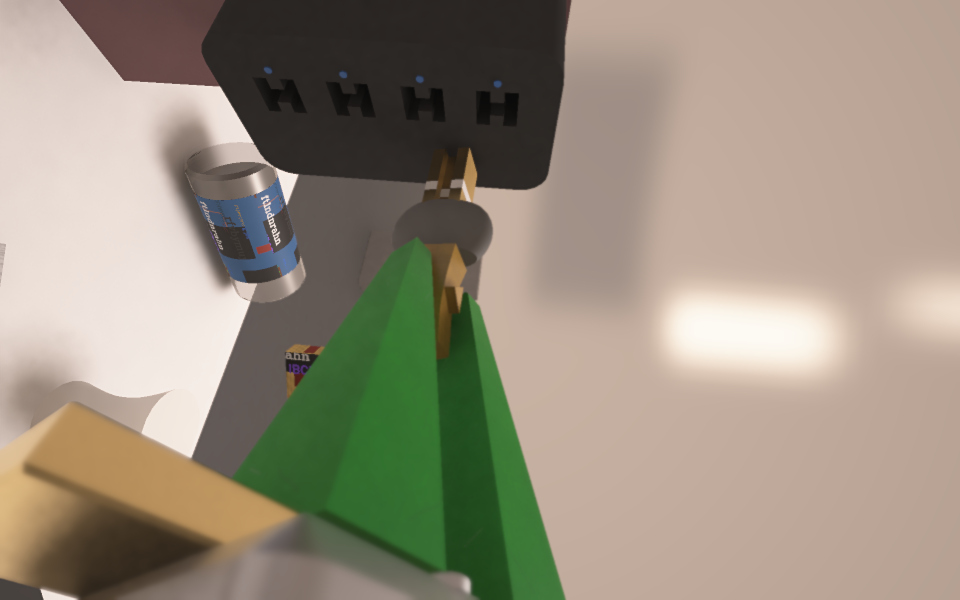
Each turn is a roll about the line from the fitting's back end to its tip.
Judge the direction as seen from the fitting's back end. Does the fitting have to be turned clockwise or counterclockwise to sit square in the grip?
counterclockwise

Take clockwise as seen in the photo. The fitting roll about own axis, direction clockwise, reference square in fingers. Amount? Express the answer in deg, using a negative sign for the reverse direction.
25

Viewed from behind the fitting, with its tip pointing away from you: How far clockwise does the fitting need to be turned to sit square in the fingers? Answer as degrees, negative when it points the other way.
-25

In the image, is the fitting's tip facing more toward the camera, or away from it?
away
